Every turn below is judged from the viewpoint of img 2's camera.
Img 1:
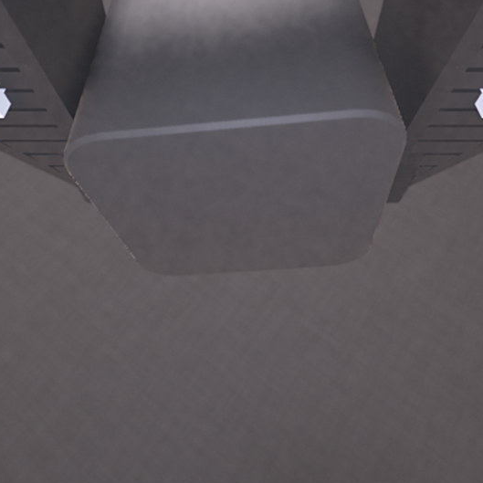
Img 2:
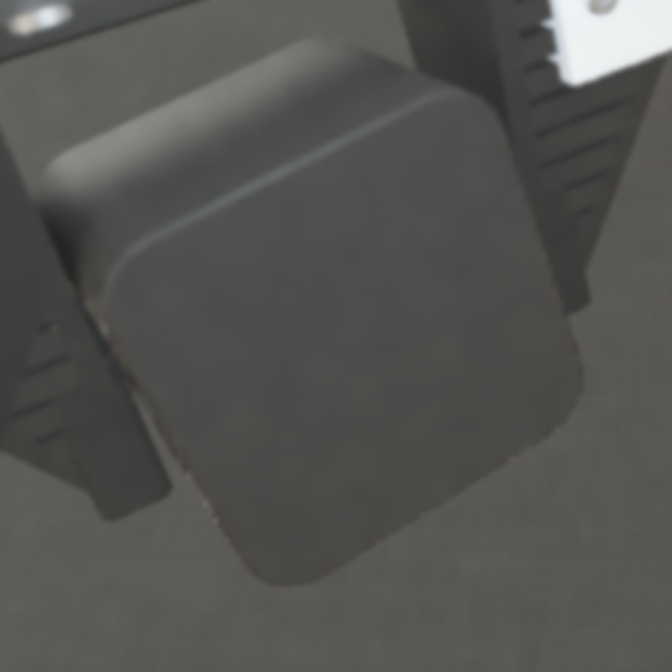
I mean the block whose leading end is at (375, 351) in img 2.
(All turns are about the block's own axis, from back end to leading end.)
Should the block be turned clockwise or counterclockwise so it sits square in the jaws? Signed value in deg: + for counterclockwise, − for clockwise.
-6
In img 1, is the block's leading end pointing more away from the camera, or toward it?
toward
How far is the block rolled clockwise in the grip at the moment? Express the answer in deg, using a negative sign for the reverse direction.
-6
